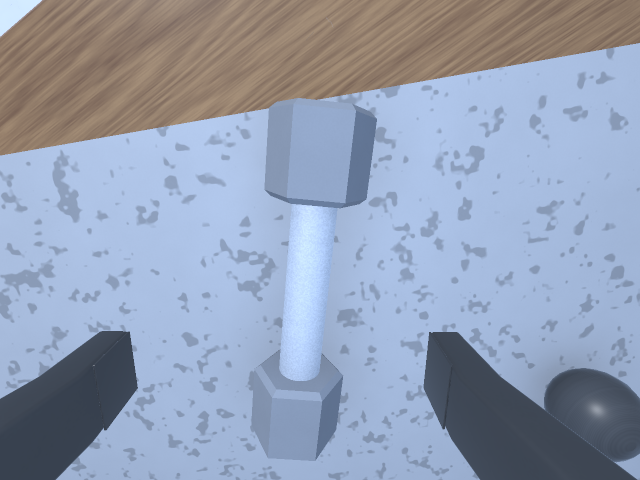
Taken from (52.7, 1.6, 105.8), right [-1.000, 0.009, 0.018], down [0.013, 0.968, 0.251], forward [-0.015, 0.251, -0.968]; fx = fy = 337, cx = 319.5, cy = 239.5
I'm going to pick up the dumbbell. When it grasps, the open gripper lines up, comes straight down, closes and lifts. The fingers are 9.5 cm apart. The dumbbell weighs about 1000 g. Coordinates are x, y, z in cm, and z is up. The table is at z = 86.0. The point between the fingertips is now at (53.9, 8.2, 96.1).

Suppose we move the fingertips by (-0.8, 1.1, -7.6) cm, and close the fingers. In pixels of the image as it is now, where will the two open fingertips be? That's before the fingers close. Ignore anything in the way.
(222, 295) and (394, 296)

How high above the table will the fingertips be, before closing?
2.4 cm

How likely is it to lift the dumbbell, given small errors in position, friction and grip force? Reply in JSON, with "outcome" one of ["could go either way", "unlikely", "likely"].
{"outcome": "could go either way"}
